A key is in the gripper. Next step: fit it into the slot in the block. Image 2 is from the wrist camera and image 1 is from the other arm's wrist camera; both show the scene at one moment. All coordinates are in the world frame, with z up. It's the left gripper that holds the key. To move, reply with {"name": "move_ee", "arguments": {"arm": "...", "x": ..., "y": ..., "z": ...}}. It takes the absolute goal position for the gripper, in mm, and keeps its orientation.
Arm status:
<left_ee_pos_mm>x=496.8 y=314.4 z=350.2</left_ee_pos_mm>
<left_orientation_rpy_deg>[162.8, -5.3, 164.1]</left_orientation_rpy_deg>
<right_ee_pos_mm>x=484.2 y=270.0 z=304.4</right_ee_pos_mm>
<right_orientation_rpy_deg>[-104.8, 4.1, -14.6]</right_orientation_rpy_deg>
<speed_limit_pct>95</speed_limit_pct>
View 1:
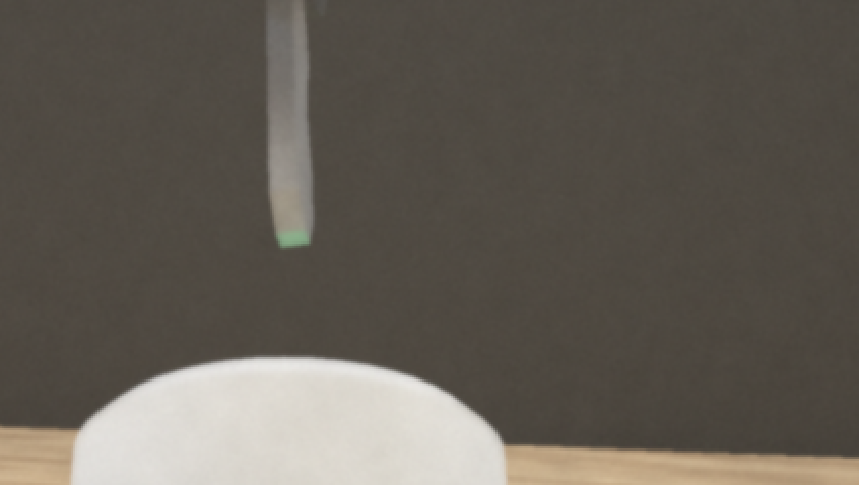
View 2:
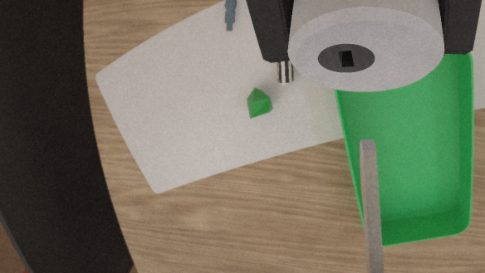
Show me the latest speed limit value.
95%

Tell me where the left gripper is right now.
x=496.8 y=314.4 z=350.2

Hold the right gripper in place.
{"name": "move_ee", "arguments": {"arm": "right", "x": 484.2, "y": 270.0, "z": 304.4}}
